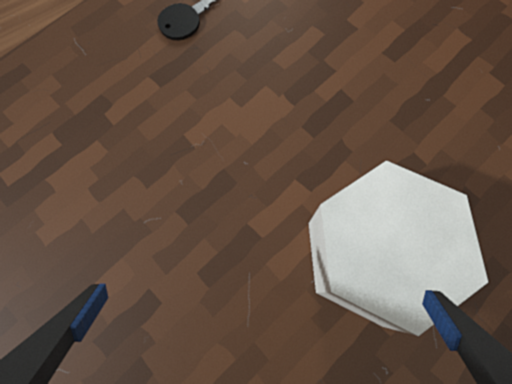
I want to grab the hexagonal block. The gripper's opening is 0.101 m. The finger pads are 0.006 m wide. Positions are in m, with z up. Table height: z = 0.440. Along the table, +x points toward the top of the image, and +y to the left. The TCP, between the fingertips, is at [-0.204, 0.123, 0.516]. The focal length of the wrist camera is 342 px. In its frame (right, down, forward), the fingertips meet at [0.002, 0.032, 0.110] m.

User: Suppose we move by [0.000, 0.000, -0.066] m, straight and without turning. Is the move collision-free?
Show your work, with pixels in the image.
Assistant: Path of the gripper's tip: [263, 293] to [263, 293]
Height above the table: 0.076 m to 0.011 m
After 0.033 m, a finger hits the hexagonal block at [387, 301].
Answer: No

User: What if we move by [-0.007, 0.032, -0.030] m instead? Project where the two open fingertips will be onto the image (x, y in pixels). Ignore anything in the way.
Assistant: [60, 308] and [310, 313]

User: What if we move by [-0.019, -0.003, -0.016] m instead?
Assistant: [130, 348] and [421, 355]
